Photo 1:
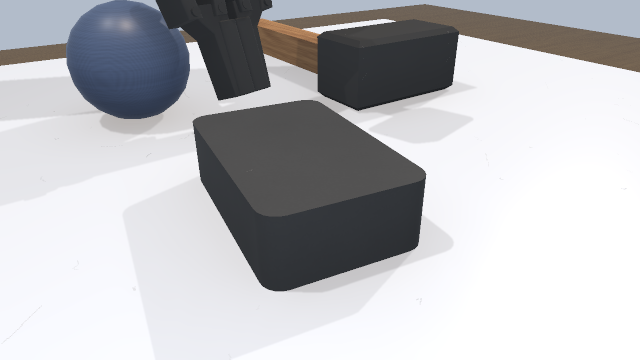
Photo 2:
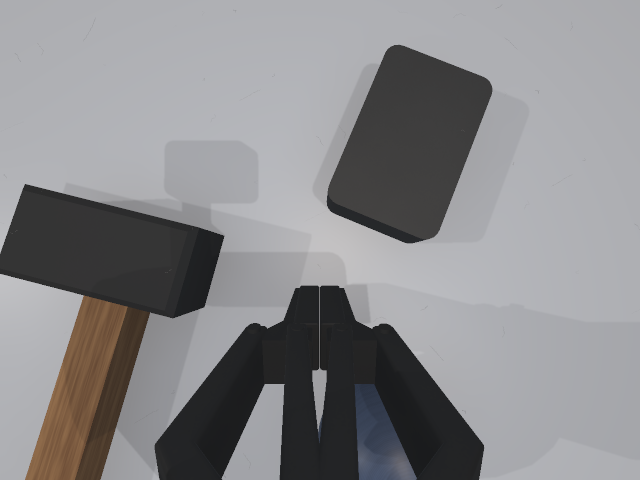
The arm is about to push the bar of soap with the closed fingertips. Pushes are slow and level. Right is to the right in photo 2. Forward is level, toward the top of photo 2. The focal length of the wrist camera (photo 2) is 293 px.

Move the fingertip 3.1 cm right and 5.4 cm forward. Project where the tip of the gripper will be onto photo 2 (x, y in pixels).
(379, 196)

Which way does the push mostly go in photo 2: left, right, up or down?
up

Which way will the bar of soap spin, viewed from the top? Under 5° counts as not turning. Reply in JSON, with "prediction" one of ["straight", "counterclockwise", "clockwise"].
{"prediction": "straight"}

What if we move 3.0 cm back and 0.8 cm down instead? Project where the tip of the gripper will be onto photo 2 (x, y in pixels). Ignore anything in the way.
(319, 361)

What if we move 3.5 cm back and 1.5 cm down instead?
(319, 366)

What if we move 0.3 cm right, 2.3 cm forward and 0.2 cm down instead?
(326, 257)

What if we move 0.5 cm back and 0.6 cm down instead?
(319, 312)

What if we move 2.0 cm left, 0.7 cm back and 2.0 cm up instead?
(273, 327)

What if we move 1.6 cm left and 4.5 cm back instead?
(286, 398)
